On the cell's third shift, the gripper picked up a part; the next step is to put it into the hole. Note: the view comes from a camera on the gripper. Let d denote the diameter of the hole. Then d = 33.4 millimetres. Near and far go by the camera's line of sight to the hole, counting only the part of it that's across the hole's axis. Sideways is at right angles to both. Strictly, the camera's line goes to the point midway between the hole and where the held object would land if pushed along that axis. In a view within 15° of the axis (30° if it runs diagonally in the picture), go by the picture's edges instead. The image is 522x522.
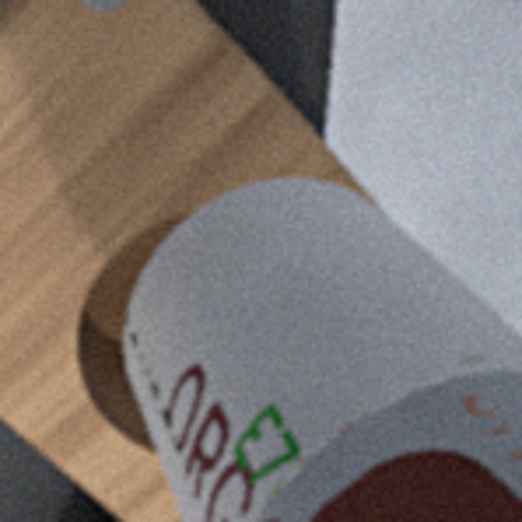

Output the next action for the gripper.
Swing the part's rear end 3° left and 6° closer to the camera, pivoting on its tip. Move the part 7.0 mm left and 5.0 mm farther from the camera. Then slide it straight in.
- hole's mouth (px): x=213, y=341
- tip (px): x=275, y=326
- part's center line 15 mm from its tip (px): x=325, y=399
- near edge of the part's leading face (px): x=214, y=197
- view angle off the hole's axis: 27°
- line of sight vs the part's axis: 34°
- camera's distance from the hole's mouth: 11.7 cm
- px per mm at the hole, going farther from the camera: 7.4
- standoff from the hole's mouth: 13.1 mm
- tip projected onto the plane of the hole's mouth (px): x=249, y=281
